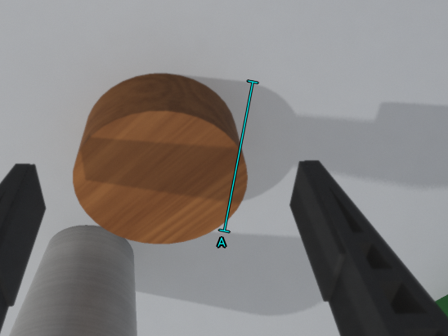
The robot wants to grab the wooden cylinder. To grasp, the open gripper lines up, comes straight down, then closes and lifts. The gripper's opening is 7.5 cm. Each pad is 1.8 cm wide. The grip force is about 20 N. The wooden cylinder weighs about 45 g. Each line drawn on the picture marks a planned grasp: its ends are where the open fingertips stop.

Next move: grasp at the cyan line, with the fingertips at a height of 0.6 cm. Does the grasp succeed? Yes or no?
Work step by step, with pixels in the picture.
Open fingertips: (224, 230) and (252, 81)
Way in: clear.
The fingers overlap it by 2.0 cm from their tips.
They meet a corner or a slope.
That's too steep for friction to hold.
Answer: No
